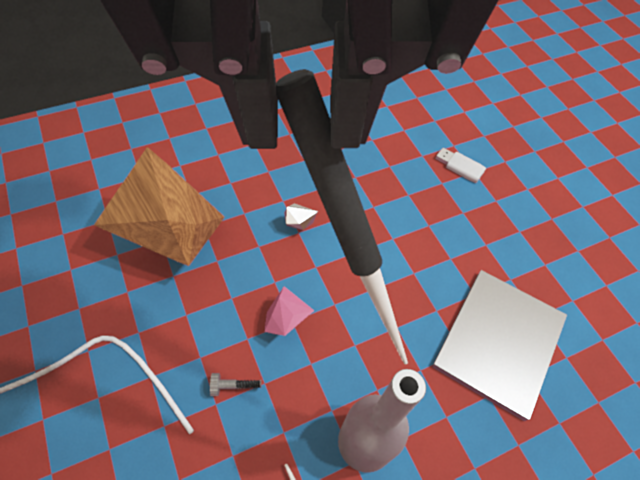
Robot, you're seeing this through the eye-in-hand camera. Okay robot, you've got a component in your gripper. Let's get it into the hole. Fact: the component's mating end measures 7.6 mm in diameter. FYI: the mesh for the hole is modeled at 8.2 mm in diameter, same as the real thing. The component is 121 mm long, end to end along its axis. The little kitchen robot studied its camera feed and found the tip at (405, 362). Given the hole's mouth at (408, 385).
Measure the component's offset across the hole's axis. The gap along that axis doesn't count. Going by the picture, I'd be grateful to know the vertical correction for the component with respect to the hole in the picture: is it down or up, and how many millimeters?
Down, 6 mm

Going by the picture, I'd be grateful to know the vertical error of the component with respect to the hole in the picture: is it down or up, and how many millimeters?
Up, 6 mm

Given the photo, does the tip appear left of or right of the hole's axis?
left

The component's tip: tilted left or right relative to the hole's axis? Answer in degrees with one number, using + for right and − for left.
+23

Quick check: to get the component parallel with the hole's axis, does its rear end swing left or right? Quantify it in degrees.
right, 23°

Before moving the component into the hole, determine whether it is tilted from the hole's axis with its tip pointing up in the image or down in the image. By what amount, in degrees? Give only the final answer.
down, 20°

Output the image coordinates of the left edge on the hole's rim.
(399, 385)

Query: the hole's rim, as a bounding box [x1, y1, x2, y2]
[399, 375, 418, 395]

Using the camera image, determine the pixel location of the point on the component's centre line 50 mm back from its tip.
(369, 273)

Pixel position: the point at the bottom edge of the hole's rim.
(409, 396)

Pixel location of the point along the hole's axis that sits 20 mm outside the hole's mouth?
(420, 371)

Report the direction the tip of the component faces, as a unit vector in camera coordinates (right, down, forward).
[0.34, 0.75, 0.56]

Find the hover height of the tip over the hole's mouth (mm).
10 mm

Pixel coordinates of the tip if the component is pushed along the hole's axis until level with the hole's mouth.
(400, 370)

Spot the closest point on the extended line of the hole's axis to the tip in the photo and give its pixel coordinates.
(414, 378)
